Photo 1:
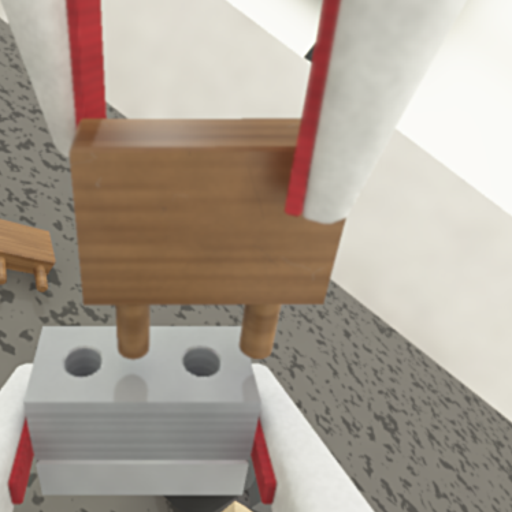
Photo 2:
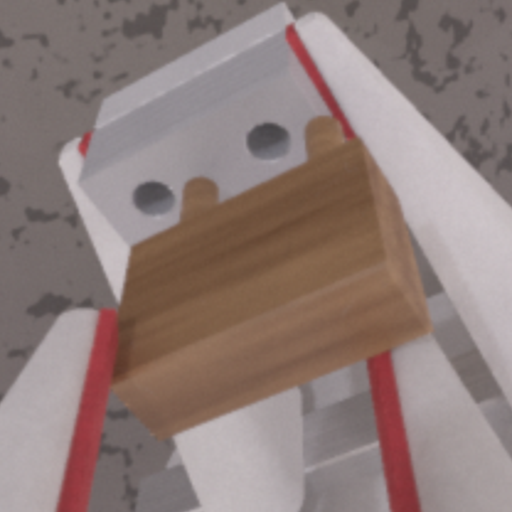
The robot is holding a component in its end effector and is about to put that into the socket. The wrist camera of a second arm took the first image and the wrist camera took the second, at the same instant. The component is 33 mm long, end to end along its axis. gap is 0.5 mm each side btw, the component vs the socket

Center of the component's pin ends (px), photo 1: (194, 350)
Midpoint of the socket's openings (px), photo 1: (142, 360)
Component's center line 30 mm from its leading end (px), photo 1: (209, 157)
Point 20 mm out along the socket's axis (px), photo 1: (142, 249)
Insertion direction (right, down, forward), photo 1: [0.00, 0.85, 0.53]
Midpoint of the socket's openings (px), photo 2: (209, 172)
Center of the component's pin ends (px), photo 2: (260, 159)
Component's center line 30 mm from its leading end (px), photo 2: (264, 336)
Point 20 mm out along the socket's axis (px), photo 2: (201, 275)
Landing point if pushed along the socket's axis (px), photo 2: (260, 149)
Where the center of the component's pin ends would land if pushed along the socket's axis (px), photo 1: (193, 362)

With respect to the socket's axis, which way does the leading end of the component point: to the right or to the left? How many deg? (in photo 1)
0°

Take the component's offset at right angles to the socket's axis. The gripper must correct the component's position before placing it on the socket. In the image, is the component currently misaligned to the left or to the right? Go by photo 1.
To the right

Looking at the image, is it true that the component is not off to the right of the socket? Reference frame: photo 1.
No

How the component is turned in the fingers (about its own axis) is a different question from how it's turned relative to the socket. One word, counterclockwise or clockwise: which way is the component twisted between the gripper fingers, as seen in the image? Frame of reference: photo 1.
counterclockwise
